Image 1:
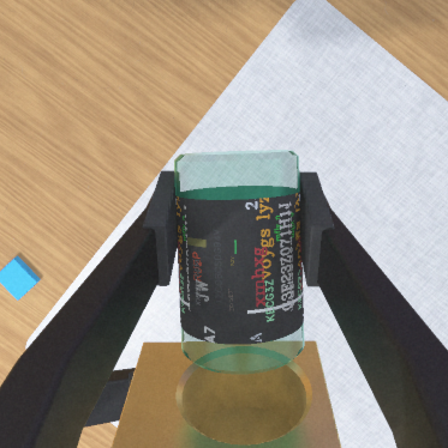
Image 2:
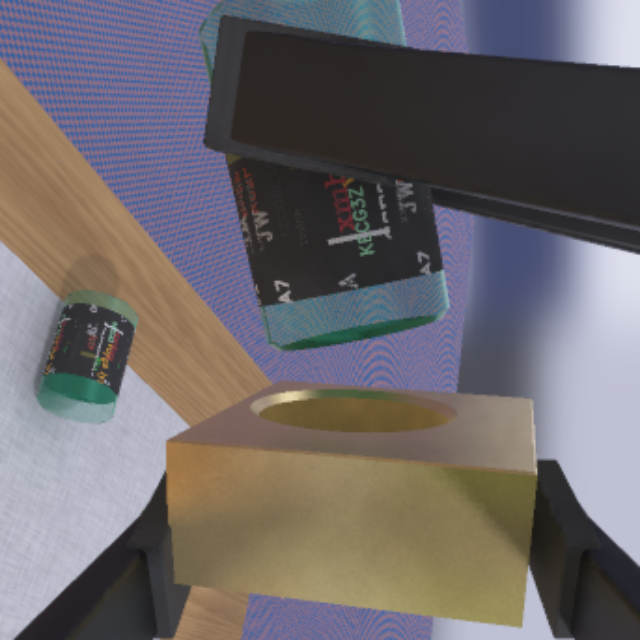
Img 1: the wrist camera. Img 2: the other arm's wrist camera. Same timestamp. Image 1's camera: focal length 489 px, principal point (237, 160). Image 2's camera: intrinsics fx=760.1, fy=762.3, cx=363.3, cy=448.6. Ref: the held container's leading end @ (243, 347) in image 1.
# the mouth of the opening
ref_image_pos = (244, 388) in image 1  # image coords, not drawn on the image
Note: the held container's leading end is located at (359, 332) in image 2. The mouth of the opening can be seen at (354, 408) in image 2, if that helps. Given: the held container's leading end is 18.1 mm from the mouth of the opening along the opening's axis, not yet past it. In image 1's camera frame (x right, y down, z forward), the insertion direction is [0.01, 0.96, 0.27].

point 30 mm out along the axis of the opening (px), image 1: (243, 317)
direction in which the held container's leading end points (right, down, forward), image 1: [0.03, 1.00, 0.04]
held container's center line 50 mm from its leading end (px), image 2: (315, 106)
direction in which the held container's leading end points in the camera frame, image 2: [0.19, 0.95, 0.23]
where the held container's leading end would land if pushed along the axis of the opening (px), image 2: (356, 408)
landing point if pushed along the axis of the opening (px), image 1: (243, 390)
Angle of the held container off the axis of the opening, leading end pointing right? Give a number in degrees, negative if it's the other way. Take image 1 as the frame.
1
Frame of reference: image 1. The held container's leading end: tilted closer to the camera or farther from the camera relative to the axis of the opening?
closer
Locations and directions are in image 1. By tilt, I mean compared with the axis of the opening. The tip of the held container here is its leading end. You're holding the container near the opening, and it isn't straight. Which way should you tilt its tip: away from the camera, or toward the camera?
away
